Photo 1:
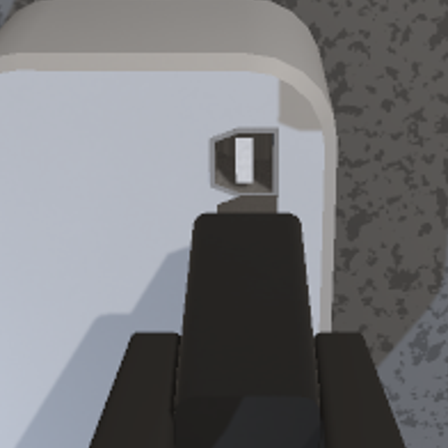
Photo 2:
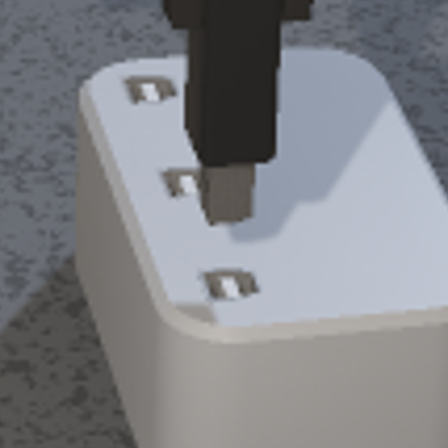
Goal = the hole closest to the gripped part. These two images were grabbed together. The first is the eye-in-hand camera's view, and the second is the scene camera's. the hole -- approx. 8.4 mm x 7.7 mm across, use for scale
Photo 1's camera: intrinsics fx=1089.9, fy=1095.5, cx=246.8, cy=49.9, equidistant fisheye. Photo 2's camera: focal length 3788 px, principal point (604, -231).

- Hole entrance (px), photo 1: (244, 163)
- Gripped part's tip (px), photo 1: (247, 224)
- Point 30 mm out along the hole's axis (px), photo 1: (243, 267)
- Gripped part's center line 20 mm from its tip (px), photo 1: (247, 303)
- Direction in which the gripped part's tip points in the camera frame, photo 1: [0.00, -0.27, 0.96]
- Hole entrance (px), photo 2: (231, 284)
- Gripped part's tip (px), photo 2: (226, 211)
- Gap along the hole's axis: 10.9 mm
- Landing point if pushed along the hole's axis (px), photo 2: (223, 271)
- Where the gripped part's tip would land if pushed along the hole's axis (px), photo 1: (247, 189)
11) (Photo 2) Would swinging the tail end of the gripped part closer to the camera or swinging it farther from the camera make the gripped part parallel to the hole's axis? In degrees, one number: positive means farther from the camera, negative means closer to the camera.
0
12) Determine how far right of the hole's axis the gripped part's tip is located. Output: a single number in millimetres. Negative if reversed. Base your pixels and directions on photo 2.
-1.3
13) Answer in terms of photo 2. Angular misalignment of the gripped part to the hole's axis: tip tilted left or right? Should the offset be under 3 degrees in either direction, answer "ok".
ok
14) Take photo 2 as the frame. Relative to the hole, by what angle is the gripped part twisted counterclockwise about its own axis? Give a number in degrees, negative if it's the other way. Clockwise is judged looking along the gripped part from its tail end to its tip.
0
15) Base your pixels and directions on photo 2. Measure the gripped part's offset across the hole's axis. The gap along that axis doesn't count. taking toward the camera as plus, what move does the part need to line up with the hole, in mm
+3.6 mm
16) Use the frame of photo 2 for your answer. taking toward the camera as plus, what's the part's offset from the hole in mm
-3.6 mm
